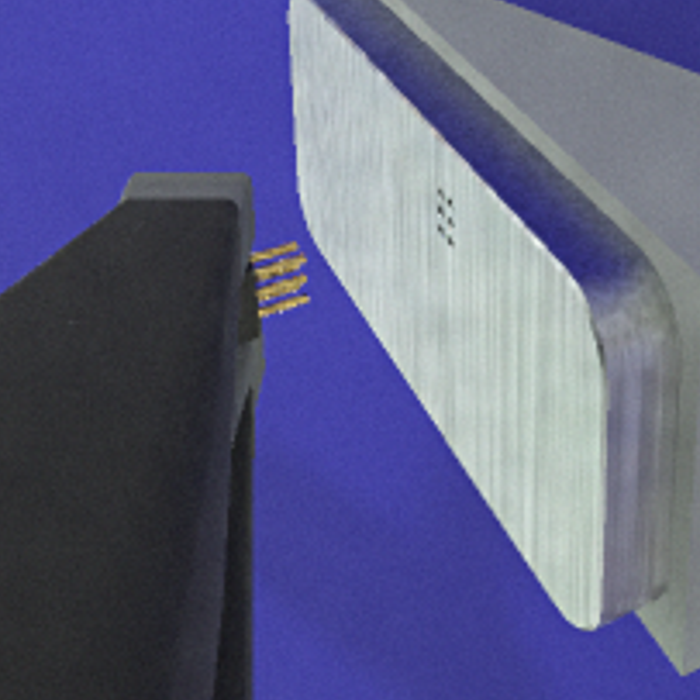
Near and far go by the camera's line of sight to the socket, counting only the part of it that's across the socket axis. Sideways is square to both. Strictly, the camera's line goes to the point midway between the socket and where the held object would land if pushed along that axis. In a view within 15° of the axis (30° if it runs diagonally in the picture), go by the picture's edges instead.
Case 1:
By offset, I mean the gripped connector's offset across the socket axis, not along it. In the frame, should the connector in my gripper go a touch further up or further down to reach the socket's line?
up
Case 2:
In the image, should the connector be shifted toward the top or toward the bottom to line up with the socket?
Toward the top
